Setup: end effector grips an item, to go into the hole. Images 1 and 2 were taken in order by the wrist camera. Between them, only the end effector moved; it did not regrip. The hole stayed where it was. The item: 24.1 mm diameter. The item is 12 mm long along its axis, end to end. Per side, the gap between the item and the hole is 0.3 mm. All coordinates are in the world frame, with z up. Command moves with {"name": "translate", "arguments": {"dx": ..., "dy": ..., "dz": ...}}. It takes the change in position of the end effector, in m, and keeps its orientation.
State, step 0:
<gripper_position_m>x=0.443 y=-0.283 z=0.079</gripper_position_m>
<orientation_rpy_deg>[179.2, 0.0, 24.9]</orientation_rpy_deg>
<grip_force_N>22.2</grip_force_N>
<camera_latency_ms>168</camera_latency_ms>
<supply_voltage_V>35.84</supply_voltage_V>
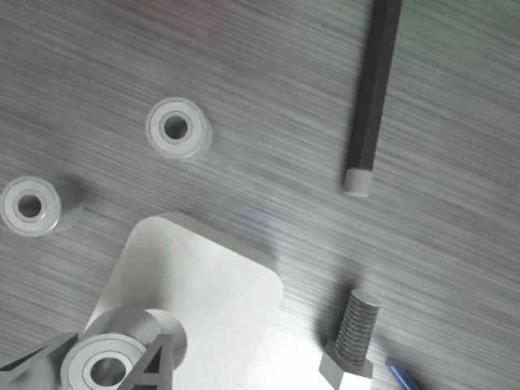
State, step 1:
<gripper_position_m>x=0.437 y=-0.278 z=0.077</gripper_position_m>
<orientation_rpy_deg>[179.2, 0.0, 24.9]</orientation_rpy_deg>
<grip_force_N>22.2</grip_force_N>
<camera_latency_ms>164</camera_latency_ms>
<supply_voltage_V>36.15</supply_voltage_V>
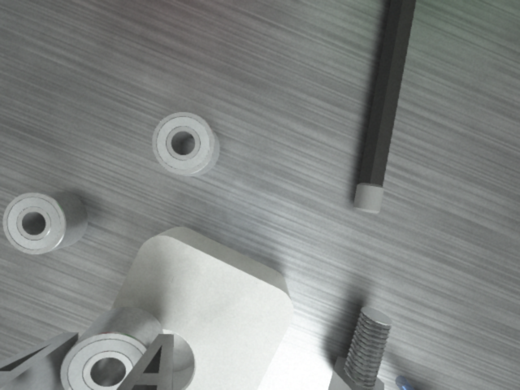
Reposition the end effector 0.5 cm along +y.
{"name": "translate", "arguments": {"dx": 0.000, "dy": 0.005, "dz": 0.000}}
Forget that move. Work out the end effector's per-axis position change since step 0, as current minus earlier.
x=-0.006 y=0.005 z=-0.002
